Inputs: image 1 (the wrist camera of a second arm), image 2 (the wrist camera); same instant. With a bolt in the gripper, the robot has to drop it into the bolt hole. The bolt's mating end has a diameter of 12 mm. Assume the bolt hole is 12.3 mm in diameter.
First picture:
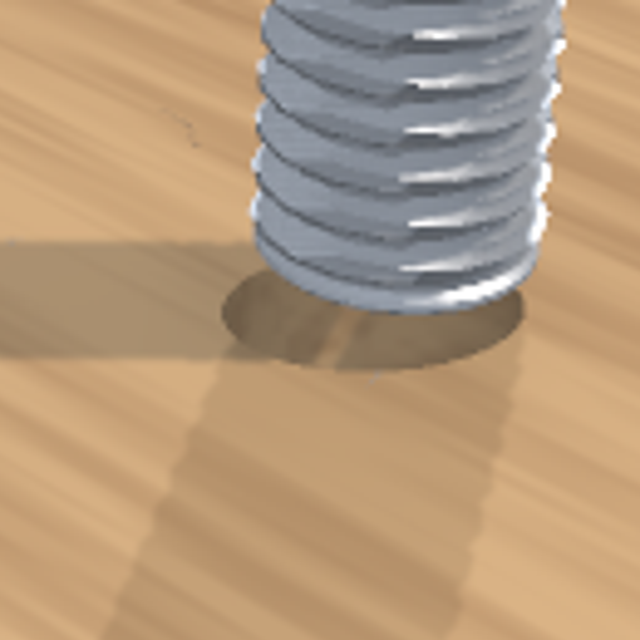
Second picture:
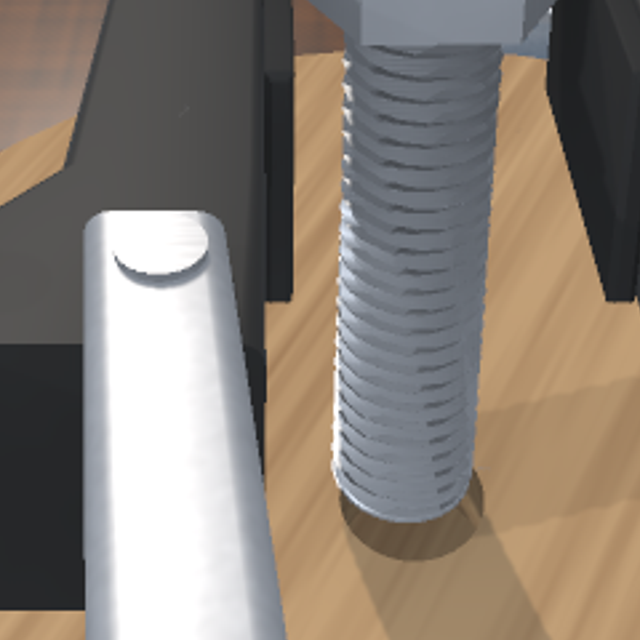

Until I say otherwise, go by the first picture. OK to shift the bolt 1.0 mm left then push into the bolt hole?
No. Tilt the bolt's top 5 deg left and 6 deg farther from the camera, pivoting on its tip. Then make that move, and slide it straight in.
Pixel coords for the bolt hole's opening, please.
[373, 308]
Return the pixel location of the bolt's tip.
[395, 247]
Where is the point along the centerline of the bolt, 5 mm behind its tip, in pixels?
[404, 131]
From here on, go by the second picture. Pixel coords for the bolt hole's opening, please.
[411, 496]
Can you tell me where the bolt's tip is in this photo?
[401, 471]
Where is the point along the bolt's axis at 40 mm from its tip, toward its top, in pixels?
[422, 73]
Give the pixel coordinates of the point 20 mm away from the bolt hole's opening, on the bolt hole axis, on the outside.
[410, 335]
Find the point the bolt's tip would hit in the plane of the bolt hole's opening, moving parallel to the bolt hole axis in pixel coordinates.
[402, 489]
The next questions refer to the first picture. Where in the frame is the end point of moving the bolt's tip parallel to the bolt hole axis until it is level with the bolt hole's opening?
[397, 303]
